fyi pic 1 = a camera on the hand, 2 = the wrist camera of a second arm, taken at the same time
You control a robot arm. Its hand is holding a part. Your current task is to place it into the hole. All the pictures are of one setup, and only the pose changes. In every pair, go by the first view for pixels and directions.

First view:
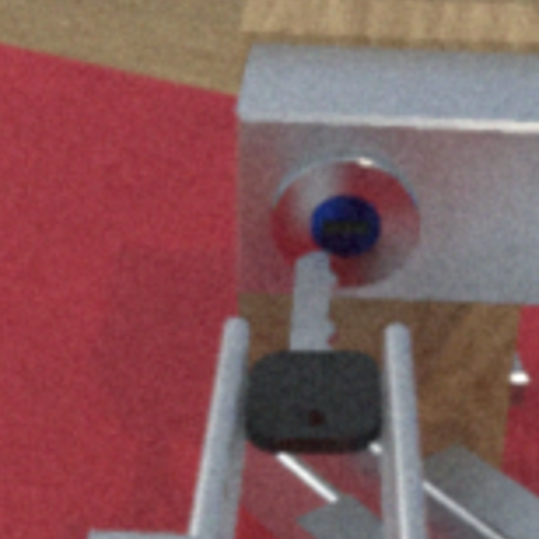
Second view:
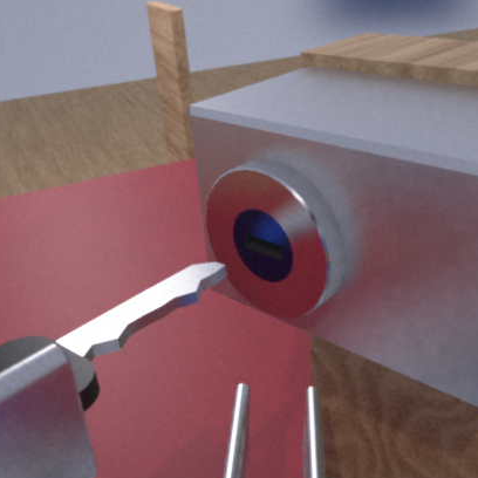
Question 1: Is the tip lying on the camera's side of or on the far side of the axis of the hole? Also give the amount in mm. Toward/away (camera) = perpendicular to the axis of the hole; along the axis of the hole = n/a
Far side, 3.4 mm

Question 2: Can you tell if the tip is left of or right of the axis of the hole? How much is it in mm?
Left, 5.0 mm

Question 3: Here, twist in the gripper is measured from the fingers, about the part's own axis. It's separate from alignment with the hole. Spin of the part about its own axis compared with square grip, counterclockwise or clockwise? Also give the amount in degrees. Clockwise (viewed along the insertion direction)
Counterclockwise, 4 degrees

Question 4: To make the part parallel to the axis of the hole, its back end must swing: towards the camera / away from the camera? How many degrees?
0 degrees

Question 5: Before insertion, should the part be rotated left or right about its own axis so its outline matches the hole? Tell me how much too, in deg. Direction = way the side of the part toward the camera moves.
Right, 4 degrees
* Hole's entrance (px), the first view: x=345, y=226
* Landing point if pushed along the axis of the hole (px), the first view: x=320, y=240

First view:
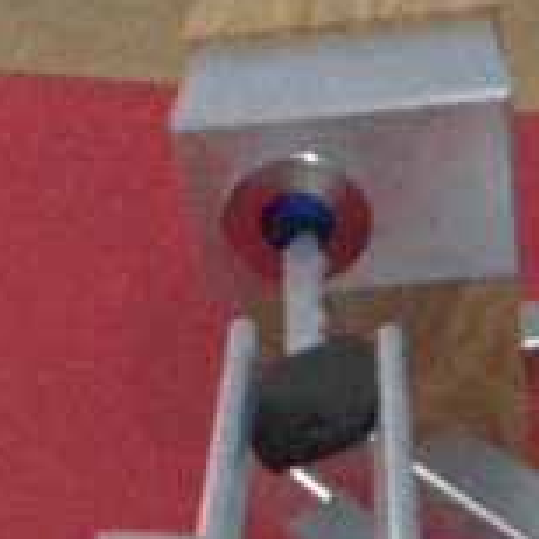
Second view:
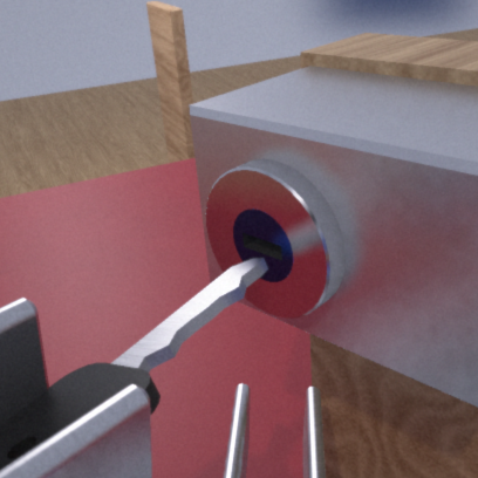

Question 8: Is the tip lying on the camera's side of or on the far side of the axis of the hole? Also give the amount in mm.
Far side, 1.0 mm

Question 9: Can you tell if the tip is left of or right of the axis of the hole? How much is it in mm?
Right, 2.5 mm

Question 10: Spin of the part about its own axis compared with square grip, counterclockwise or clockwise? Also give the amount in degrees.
Counterclockwise, 28 degrees

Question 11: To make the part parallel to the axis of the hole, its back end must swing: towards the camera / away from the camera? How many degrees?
Towards, 5 degrees

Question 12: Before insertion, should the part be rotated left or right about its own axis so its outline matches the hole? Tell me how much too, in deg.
Right, 19 degrees
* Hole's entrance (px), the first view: x=296, y=223
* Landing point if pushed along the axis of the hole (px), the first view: x=308, y=228

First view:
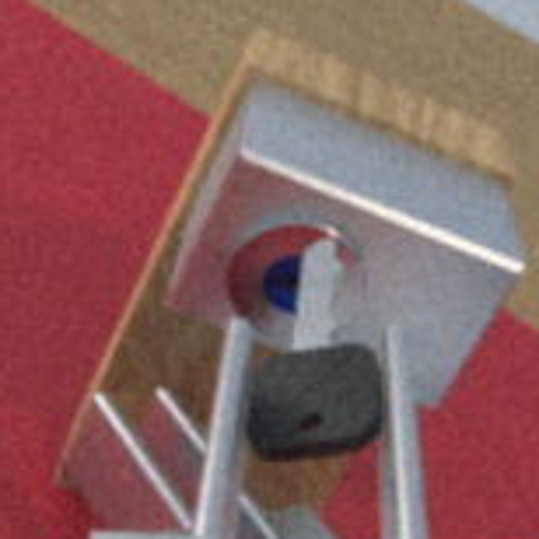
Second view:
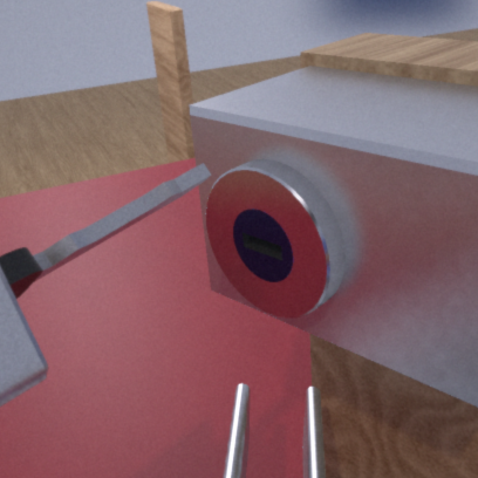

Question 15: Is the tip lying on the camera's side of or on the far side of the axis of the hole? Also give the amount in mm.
Camera's side, 17.2 mm

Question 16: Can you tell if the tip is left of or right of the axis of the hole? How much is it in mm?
Right, 6.2 mm

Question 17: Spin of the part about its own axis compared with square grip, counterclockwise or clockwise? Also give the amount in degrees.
Counterclockwise, 15 degrees

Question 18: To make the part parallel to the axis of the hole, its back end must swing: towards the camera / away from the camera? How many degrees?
Towards, 5 degrees

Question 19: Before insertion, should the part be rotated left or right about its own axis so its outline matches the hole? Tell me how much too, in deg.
Right, 37 degrees
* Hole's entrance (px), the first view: x=296, y=285
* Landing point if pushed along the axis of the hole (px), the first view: x=329, y=214

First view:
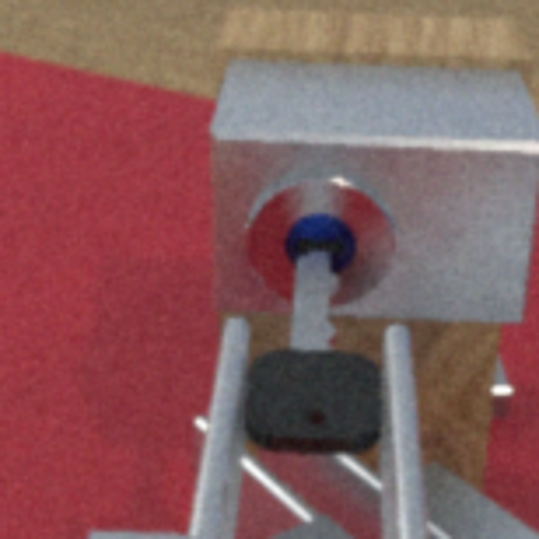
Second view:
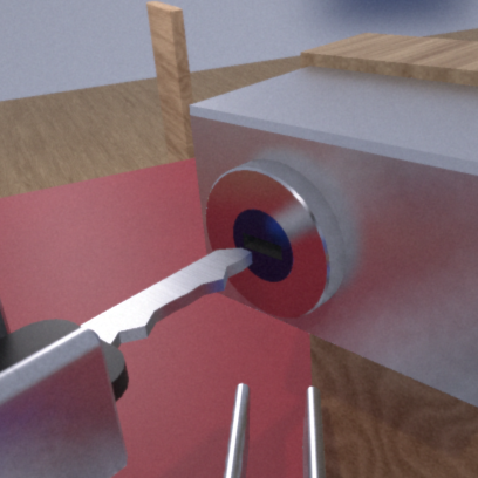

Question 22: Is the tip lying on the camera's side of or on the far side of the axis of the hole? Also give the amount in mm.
0.0 mm

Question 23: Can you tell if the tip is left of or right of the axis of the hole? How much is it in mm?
0.0 mm

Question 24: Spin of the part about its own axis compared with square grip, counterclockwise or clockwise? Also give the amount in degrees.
0 degrees

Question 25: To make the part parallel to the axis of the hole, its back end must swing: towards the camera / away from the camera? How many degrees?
0 degrees

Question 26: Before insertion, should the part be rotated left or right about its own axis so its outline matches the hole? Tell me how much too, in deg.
0 degrees
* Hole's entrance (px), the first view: x=320, y=245
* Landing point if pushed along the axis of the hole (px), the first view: x=320, y=245
